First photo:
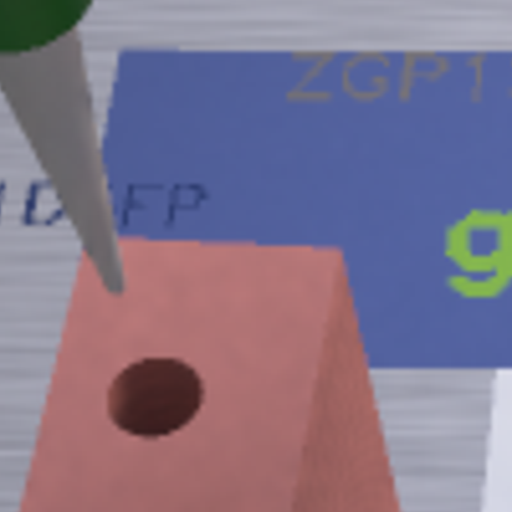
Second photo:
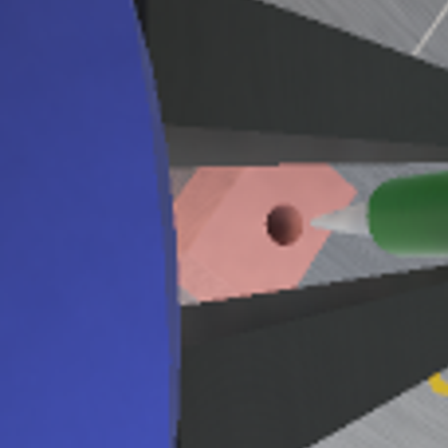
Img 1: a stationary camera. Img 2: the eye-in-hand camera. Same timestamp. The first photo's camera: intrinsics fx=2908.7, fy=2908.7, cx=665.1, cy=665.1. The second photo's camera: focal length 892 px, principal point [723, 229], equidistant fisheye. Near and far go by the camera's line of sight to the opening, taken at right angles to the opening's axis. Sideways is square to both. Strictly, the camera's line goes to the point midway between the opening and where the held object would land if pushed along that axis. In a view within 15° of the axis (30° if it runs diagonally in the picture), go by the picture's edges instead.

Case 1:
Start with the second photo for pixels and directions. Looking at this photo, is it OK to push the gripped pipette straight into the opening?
Yes. It's lined up and straight, so push it straight in.
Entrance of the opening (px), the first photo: [154, 396]
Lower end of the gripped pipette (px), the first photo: [116, 287]
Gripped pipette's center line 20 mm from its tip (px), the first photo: [70, 156]
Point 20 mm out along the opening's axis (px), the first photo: [114, 279]
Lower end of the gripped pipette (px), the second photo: [313, 222]
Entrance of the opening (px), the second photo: [284, 224]
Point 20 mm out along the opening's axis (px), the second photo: [315, 221]
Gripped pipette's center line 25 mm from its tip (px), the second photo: [360, 219]
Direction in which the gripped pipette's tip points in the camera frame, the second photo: [-0.76, 0.02, 0.64]
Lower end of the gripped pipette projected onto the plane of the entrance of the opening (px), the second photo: [284, 225]
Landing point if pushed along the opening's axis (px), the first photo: [153, 396]
